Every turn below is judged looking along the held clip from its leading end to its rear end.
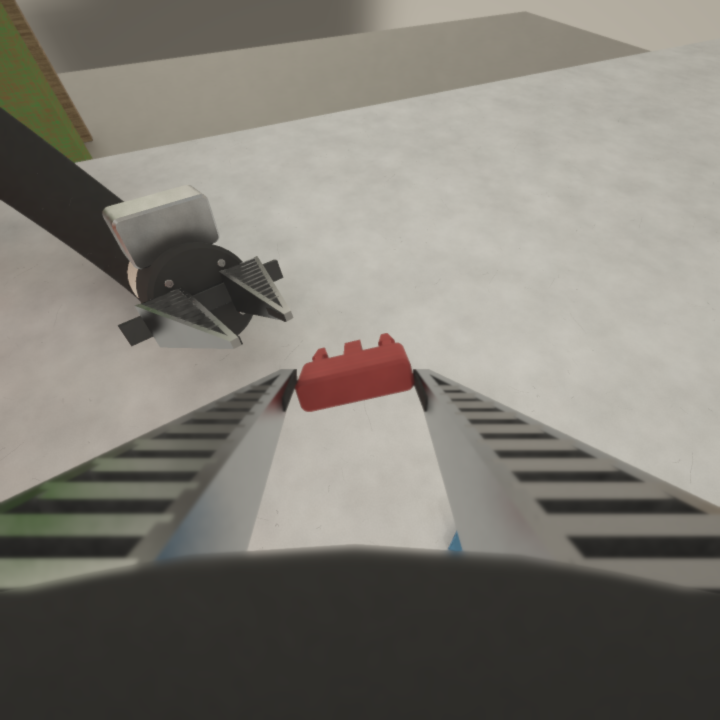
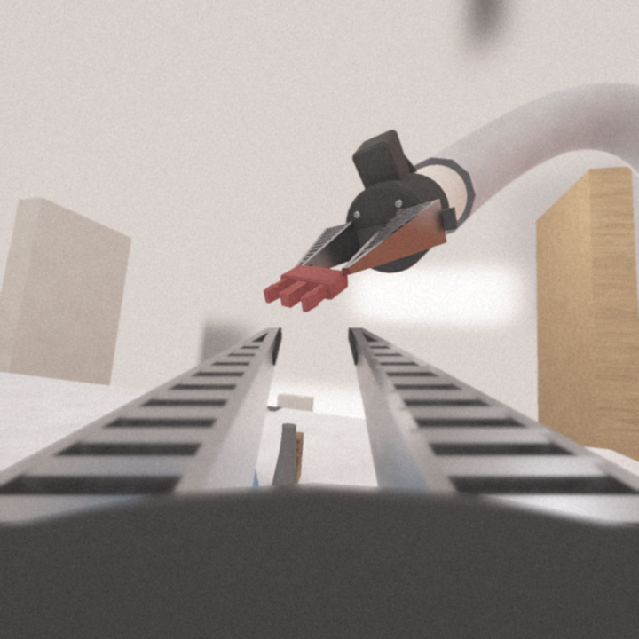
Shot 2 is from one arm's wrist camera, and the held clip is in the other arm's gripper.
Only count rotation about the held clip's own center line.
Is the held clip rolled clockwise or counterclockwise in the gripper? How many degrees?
14° clockwise
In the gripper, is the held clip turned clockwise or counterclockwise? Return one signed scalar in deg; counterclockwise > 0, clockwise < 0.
-14
